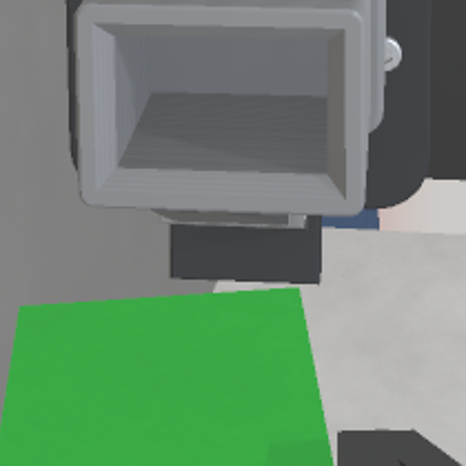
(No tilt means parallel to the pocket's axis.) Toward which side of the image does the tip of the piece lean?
Left
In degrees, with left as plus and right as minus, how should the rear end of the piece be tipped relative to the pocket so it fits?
+9°
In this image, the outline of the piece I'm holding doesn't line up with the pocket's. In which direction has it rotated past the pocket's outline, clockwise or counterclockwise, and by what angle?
Counterclockwise, 2°.
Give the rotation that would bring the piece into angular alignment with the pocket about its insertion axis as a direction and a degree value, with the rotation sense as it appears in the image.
clockwise 2 deg
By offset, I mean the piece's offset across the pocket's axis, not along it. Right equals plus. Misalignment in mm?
2 mm
